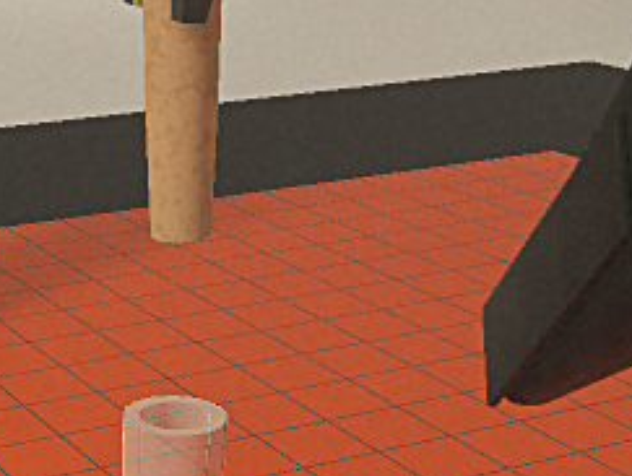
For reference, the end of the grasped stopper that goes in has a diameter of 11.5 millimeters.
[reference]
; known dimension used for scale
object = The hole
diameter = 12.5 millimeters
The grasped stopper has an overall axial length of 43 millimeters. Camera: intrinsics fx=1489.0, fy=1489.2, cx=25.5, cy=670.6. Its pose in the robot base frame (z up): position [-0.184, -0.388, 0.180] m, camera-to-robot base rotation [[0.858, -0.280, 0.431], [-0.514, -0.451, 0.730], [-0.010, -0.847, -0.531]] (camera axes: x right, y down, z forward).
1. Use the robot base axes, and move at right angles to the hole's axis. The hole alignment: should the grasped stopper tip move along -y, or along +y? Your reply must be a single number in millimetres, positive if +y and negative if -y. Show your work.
Move right ≈ 0.4 mm, along [0.80, -0.60, 0.00]
Move farther from the camera ≈ -0.7 mm, along [0.60, 0.80, 0.00]
y: 0.4 × -0.6 + -0.7 × 0.8 = -0.8 mm
So: -0.8

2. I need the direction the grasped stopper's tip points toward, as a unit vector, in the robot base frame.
[0.02, -0.04, -1.00]

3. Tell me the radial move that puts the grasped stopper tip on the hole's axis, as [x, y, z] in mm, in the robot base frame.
[-0.1, -0.8, 0.0]

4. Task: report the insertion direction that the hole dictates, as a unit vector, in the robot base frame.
[0.00, 0.00, -1.00]

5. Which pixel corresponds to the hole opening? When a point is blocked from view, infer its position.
(175,415)

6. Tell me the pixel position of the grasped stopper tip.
(180,234)

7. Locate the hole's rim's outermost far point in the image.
(175,401)

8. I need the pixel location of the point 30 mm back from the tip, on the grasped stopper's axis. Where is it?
(182,37)

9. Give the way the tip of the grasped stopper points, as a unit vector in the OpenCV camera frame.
[0.05, 0.86, 0.51]

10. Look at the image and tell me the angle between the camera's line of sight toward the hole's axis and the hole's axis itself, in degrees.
68°

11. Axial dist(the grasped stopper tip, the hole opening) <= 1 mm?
No

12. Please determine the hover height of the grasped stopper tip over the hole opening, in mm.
31.1 mm

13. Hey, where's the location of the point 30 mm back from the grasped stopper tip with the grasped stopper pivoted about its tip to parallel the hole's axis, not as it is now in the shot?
(189,38)

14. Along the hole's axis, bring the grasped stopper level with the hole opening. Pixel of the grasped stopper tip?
(172,413)

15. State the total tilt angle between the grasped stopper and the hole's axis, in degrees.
3°
